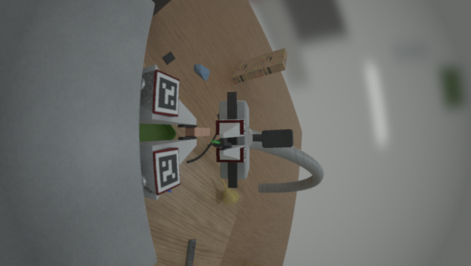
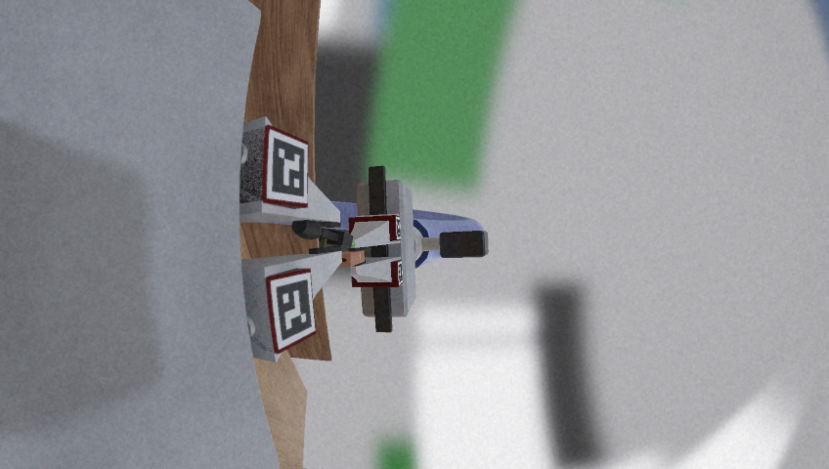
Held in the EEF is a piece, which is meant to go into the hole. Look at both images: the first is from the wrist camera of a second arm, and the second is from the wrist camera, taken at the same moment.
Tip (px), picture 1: (212, 141)
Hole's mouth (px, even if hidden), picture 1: (205, 131)
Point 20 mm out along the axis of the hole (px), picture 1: (214, 131)
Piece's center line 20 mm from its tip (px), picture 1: (220, 143)
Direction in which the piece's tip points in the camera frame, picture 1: [-0.24, -0.15, -0.96]
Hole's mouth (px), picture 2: (342, 260)
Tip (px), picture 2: (352, 244)
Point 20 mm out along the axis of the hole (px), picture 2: (325, 264)
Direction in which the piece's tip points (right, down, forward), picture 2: [0.15, 0.15, 0.98]
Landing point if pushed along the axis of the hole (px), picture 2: (353, 244)
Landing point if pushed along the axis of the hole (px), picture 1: (212, 141)

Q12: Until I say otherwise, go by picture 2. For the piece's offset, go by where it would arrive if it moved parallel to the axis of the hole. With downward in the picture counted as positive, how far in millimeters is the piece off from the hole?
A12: -6.3 mm

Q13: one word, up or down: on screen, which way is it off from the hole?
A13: up

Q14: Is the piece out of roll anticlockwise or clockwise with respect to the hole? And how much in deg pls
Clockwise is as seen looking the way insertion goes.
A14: Hard to tell from this view: somewhere between 39° clockwise and 6° clockwise. I'd look again from closer, or from another side.

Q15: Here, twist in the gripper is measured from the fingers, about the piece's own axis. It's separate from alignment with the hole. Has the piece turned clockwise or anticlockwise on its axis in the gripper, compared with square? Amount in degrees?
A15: Unclear from this view: somewhere between 25° clockwise and 8° anticlockwise. I'd look again from closer, or from another side.

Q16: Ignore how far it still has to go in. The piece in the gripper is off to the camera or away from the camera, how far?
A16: To the camera, 6.9 mm.

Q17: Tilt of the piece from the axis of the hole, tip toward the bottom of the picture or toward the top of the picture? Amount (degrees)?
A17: 9° down

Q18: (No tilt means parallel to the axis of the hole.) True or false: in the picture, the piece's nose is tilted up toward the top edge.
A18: False
